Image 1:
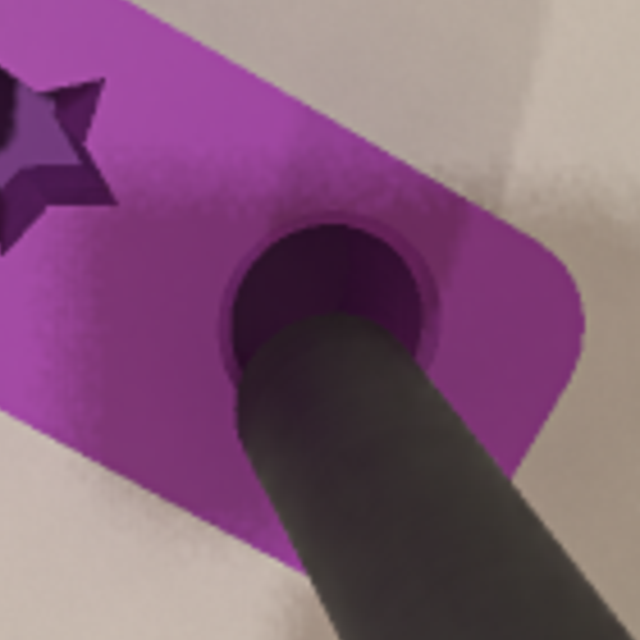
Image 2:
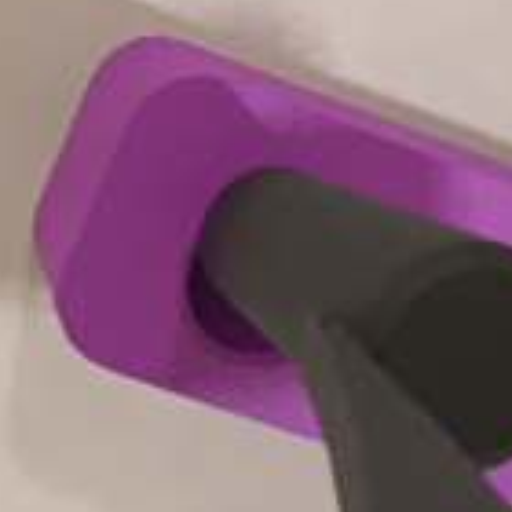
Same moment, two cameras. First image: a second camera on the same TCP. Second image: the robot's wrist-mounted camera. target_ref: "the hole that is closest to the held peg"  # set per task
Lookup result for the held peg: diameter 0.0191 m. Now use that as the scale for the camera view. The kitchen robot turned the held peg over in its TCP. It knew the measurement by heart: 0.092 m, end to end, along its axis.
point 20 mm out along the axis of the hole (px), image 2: (297, 328)

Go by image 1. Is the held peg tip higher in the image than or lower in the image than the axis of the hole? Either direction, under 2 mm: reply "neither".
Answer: lower

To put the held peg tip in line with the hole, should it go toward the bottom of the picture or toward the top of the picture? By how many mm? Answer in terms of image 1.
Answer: up, 7.0 mm
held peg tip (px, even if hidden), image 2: (269, 237)
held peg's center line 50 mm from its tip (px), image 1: (462, 615)
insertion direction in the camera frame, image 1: [-0.01, -0.06, 1.00]

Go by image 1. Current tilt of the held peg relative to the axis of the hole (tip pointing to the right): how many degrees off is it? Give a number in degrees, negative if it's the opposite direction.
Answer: -1
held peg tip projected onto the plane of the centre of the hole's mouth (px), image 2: (266, 233)

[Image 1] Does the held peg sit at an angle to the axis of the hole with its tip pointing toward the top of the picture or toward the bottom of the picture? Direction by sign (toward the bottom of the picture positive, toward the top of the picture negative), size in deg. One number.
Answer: -8

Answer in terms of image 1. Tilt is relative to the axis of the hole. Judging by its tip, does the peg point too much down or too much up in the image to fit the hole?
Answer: up
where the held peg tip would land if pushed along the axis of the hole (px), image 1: (318, 392)
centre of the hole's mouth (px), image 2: (263, 285)
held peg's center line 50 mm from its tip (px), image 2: (355, 290)
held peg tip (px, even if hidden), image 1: (323, 397)
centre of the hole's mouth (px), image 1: (330, 324)

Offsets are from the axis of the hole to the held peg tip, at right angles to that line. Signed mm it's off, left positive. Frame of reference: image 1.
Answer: 1.0 mm

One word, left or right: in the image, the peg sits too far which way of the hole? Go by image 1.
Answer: left
